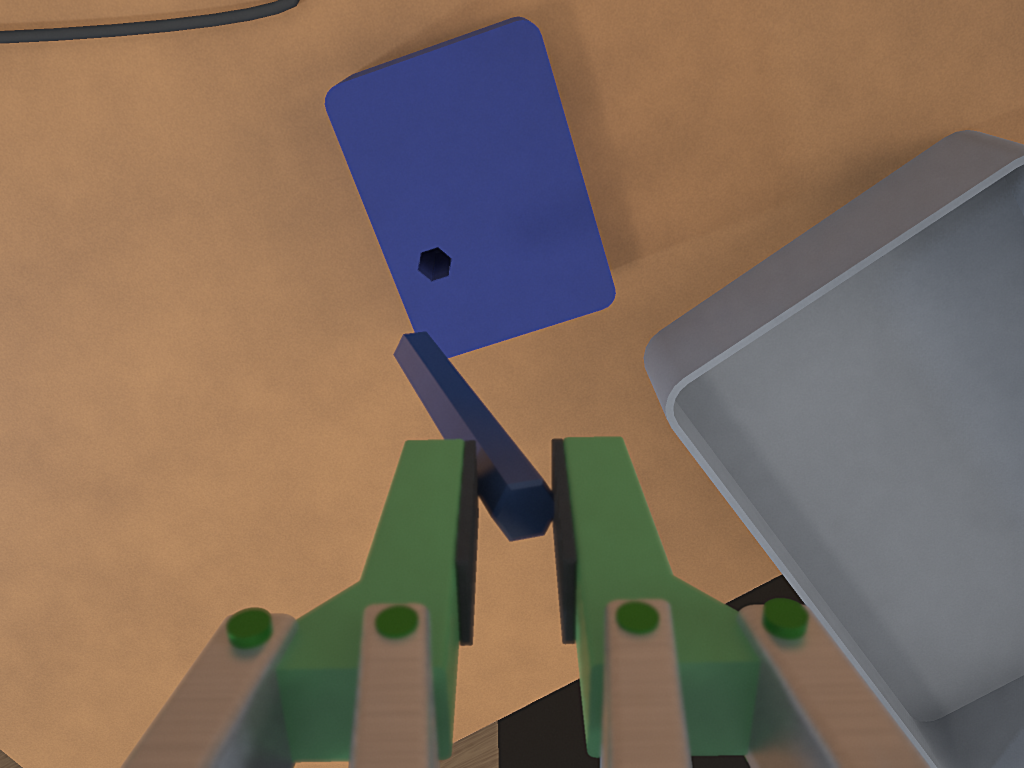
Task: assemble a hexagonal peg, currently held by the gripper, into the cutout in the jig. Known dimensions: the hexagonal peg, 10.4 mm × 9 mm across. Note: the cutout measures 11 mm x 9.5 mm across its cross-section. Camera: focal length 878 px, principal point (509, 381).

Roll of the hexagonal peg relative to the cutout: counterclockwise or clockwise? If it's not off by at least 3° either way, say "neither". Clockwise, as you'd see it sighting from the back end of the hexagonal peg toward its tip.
Clockwise
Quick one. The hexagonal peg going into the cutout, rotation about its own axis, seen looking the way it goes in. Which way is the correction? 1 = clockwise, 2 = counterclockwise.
2
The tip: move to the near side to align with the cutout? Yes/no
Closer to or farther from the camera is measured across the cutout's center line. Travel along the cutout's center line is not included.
No
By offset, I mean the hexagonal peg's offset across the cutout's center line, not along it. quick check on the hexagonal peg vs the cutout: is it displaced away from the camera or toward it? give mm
toward the camera, 2.1 mm
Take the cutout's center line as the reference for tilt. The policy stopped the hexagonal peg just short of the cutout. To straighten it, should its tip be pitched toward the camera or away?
Its tip should be pitched toward the camera.
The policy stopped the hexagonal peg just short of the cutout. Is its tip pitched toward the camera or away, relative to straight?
Its tip is pitched away from the camera.
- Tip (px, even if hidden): (415, 351)
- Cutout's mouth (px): (434, 264)
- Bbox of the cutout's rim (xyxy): [418, 247, 451, 280]
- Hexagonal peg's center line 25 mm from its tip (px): (439, 385)
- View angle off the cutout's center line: 16.8°
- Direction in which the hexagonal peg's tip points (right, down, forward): [-0.29, -0.31, 0.91]
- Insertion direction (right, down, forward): [-0.03, -0.41, 0.91]
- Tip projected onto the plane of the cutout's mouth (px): (432, 257)
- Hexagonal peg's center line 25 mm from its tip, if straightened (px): (406, 398)
